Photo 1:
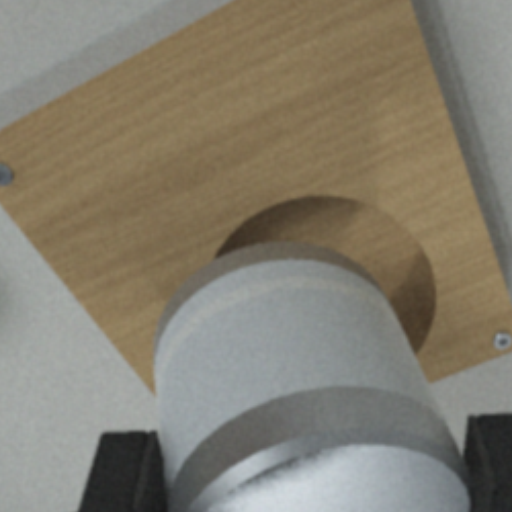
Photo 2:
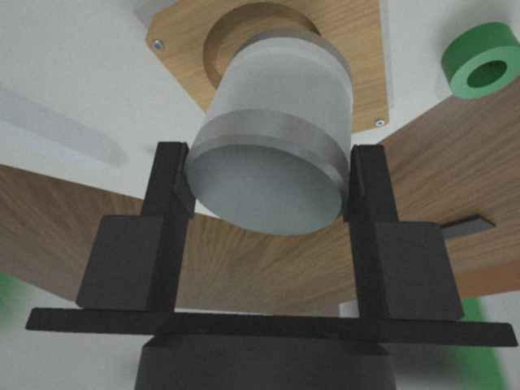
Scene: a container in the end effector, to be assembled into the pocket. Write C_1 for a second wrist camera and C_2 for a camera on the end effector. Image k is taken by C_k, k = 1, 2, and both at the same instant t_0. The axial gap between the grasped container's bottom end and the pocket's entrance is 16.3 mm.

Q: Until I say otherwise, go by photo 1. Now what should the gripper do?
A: Swing the container's rear end 10° left and 5° towards the camera, pivoting on its leading end. Shift the container 11.9 mm right. Then guide it straight in.
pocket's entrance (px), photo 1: (321, 309)
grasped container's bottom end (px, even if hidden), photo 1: (275, 344)
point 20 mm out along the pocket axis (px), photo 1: (324, 351)
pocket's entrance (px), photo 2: (264, 66)
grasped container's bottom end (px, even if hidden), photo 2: (288, 89)
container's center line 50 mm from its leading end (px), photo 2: (268, 171)
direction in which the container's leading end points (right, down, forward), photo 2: [0.20, -0.82, 0.54]
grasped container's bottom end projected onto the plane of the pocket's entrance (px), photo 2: (287, 66)
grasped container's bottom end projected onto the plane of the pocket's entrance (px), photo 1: (276, 310)
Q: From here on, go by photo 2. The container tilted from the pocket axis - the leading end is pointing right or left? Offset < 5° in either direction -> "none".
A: right
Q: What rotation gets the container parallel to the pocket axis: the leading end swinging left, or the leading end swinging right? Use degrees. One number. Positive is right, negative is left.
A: -10
